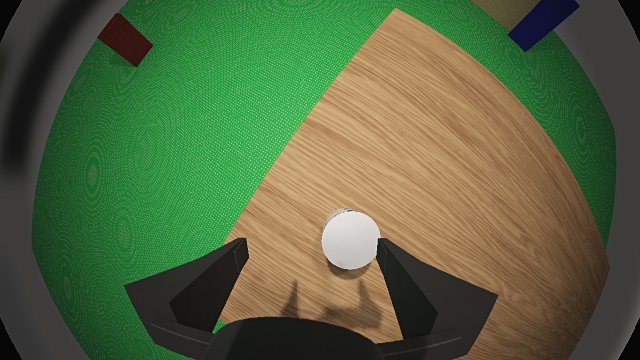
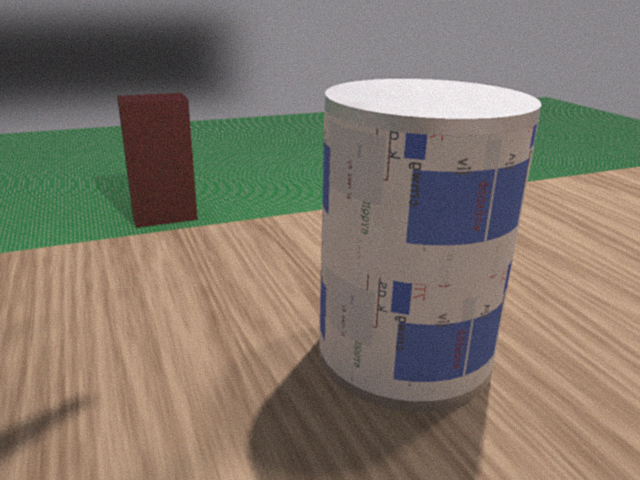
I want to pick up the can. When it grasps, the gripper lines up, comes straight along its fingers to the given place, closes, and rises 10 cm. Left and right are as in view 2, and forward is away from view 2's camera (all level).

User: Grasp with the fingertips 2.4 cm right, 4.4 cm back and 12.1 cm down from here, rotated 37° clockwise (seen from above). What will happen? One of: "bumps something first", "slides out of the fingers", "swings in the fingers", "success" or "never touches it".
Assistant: success
